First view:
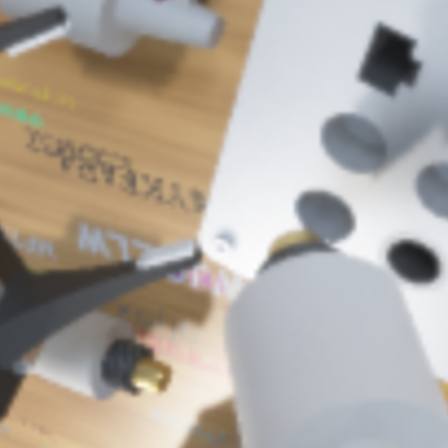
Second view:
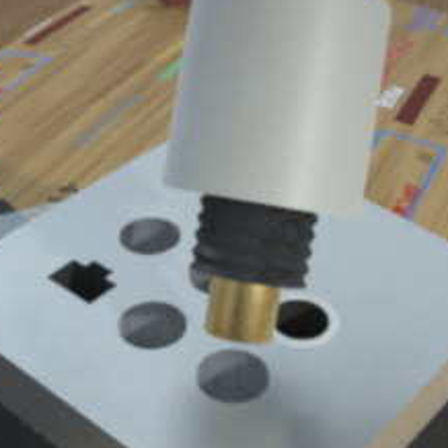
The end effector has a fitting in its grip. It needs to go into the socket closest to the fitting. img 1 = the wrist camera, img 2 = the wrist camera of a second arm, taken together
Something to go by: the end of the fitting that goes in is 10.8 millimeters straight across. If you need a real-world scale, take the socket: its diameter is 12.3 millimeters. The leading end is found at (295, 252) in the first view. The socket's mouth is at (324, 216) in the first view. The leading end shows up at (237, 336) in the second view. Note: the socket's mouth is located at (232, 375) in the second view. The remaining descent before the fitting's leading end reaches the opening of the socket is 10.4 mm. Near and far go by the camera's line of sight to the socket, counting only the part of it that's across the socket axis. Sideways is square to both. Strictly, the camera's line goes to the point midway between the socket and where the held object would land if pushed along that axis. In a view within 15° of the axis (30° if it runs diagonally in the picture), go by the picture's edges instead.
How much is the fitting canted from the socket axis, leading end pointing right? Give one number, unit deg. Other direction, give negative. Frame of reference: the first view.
-27
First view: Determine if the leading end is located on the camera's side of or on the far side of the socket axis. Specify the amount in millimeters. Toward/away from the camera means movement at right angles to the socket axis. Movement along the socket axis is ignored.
1.4 mm to the far side
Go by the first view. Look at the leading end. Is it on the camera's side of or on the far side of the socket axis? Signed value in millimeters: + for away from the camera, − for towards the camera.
1.4
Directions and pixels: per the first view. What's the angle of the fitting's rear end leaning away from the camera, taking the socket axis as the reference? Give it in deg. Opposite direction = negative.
-21
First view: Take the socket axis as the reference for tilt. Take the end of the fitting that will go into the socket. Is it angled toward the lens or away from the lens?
Away from the lens
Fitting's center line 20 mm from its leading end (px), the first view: (315, 323)
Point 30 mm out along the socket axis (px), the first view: (251, 321)
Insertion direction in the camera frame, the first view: [0.36, -0.55, 0.75]
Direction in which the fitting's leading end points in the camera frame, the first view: [-0.22, -0.52, 0.82]
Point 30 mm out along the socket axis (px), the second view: (237, 227)
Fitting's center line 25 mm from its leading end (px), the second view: (264, 175)
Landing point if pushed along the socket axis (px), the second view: (235, 381)
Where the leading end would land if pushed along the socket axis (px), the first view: (319, 219)
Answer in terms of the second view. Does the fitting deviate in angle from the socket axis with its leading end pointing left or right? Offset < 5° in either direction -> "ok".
Left
